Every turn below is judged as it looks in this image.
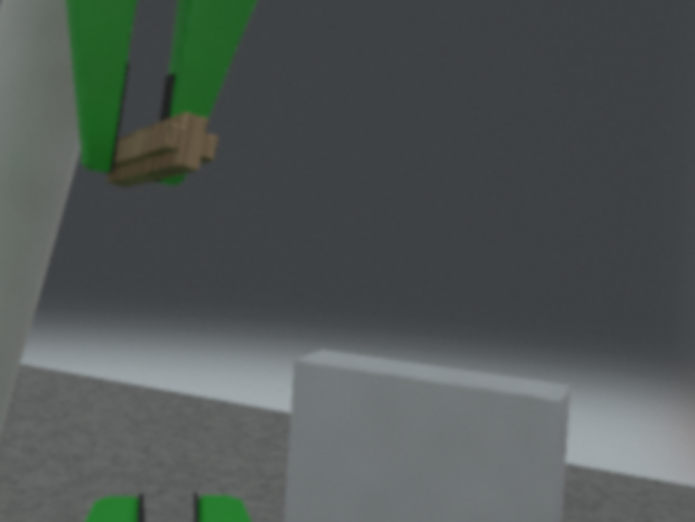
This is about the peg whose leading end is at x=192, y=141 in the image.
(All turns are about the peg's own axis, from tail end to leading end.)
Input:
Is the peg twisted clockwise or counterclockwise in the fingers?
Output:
Clockwise
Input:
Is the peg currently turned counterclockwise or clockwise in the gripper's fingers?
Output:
Clockwise
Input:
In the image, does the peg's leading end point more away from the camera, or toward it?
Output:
Toward
